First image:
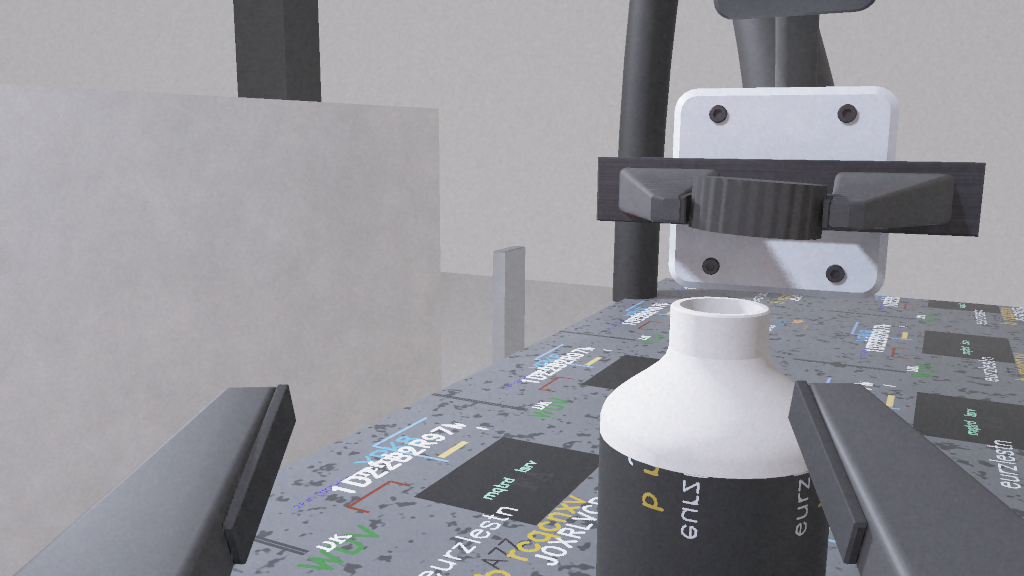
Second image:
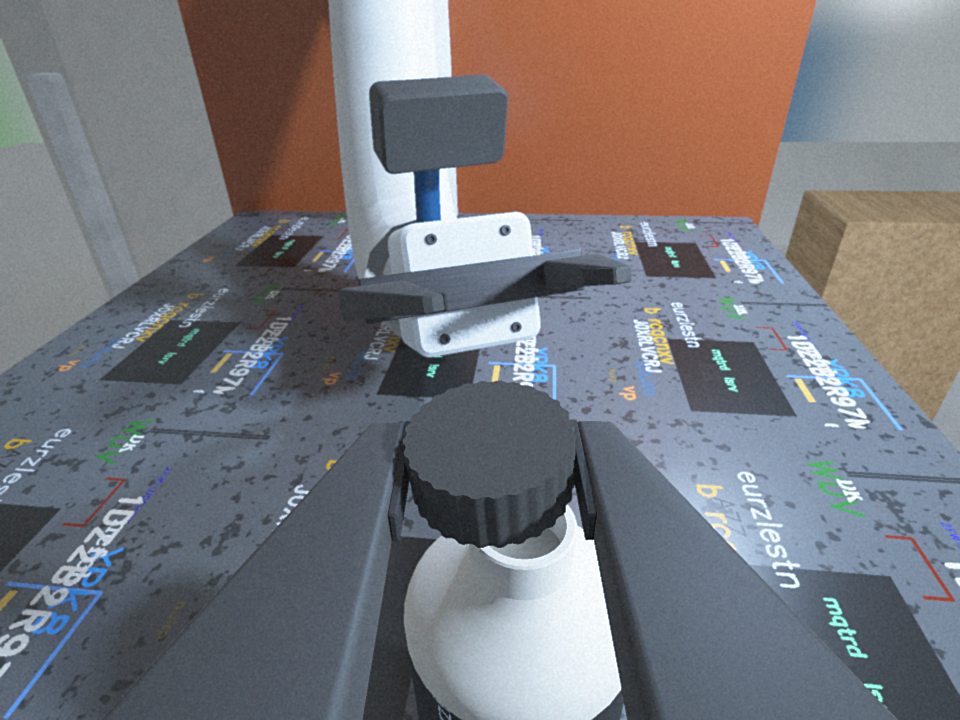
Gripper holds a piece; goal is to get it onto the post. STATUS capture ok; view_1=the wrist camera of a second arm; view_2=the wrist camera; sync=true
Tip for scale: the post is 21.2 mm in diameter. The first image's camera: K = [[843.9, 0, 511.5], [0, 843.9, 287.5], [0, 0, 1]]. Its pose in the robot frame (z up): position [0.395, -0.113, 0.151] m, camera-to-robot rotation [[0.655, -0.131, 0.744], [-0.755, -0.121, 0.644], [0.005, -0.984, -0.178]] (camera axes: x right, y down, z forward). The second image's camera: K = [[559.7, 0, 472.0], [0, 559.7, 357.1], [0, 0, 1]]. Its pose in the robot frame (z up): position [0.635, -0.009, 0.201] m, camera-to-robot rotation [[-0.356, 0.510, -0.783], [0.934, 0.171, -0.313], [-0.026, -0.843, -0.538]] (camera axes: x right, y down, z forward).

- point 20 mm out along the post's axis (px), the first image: [724, 214]
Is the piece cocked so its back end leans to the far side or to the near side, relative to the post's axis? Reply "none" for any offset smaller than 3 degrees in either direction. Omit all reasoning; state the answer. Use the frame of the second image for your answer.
none
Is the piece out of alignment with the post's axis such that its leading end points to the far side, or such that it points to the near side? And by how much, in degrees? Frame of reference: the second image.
2 degrees to the far side
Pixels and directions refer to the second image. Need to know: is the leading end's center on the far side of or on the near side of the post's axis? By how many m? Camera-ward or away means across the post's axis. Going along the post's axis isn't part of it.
0.0049 m to the near side
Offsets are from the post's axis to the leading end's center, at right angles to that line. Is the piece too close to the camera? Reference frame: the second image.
Yes.
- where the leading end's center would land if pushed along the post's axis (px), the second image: [493, 541]
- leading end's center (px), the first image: [753, 231]
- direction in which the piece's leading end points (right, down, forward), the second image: [0.08, 0.82, 0.57]
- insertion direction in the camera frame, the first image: [-0.01, 0.98, 0.18]
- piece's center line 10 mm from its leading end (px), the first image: [758, 185]
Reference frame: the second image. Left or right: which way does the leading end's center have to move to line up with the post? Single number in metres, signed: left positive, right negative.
-0.0055
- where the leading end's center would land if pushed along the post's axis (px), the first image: [749, 303]
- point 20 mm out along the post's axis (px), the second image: [524, 444]
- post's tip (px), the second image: [522, 522]
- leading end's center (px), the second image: [492, 480]
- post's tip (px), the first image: [720, 305]
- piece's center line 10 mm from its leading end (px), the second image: [488, 437]
